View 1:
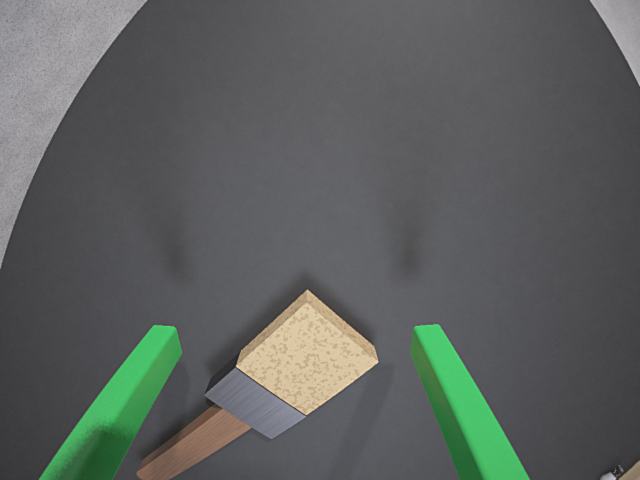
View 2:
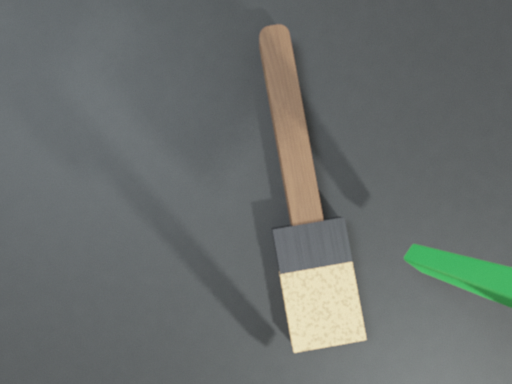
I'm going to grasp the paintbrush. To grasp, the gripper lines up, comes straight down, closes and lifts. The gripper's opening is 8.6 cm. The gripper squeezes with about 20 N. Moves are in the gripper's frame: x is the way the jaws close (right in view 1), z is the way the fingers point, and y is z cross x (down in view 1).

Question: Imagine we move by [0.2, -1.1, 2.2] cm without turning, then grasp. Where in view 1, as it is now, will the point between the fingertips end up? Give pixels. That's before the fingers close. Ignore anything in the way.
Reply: [298, 291]

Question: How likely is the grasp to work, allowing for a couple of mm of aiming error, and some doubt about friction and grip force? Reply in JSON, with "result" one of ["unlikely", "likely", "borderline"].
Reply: {"result": "unlikely"}

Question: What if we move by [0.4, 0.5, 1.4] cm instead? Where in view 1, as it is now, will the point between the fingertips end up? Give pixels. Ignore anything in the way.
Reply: [304, 336]

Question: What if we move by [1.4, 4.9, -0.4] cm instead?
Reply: [332, 439]

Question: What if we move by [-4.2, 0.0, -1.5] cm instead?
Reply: [168, 364]
